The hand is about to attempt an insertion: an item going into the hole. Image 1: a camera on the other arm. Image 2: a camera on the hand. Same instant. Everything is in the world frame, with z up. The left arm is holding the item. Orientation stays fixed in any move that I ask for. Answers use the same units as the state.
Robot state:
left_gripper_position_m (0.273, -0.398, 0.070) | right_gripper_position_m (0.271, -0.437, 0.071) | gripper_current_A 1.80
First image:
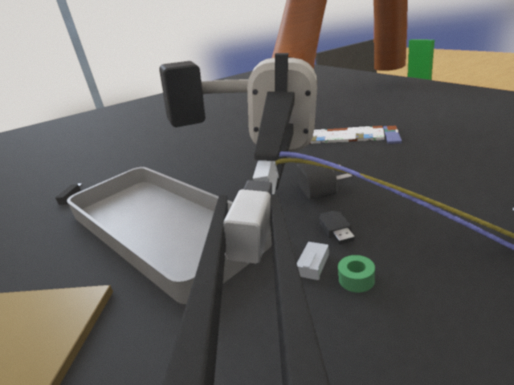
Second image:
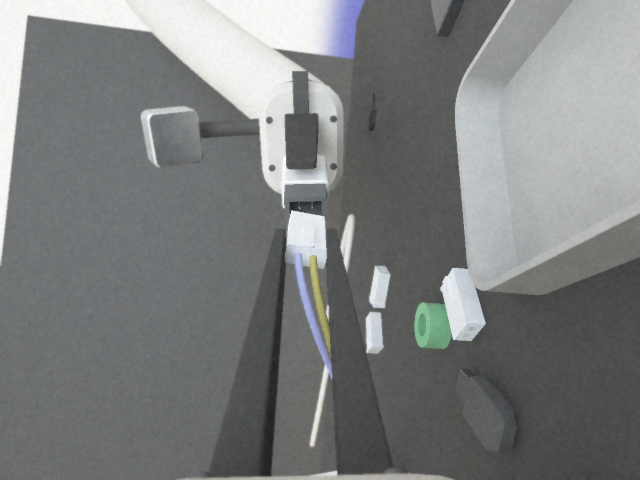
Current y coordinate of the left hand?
-0.398 m
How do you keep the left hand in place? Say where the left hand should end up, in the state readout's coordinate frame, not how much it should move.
(0.273, -0.398, 0.070)
